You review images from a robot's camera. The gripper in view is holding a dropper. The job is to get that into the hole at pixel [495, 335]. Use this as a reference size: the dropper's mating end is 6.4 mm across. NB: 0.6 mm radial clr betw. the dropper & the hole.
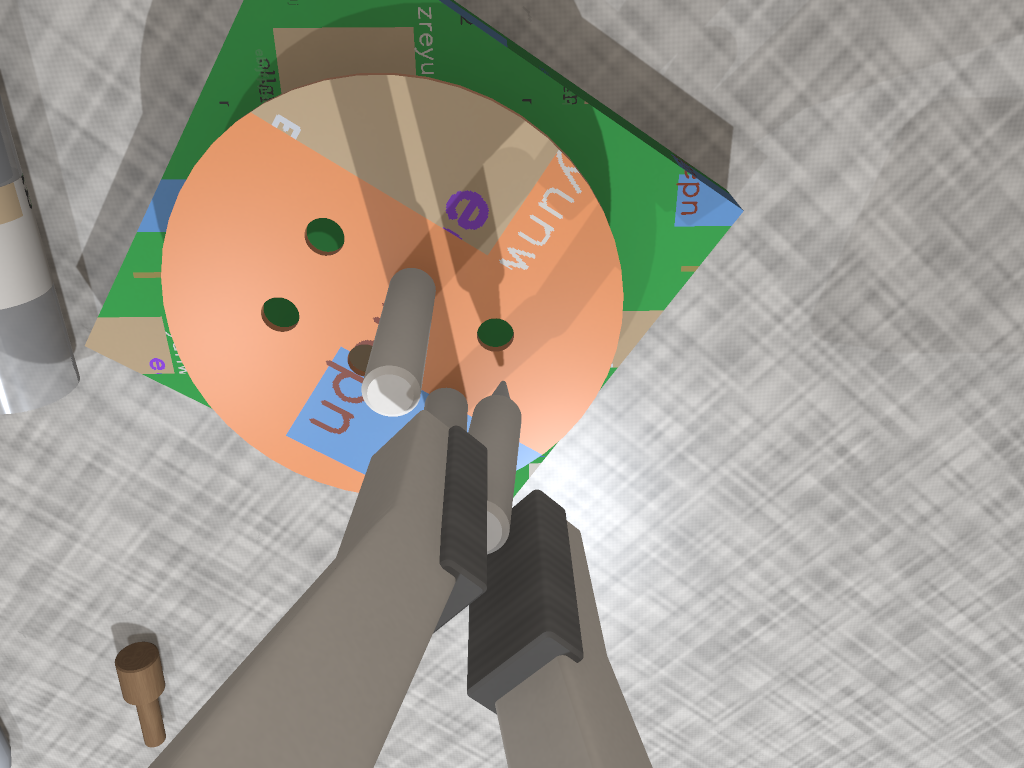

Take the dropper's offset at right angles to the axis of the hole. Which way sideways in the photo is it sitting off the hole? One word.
right
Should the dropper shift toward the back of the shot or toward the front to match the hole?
Toward the front
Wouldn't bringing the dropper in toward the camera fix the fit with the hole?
Yes
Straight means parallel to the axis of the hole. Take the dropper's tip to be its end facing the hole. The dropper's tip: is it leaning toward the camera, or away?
away
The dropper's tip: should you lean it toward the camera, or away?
toward
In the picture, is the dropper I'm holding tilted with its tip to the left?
No
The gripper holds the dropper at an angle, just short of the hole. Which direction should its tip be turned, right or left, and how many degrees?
Left, 4.1 degrees
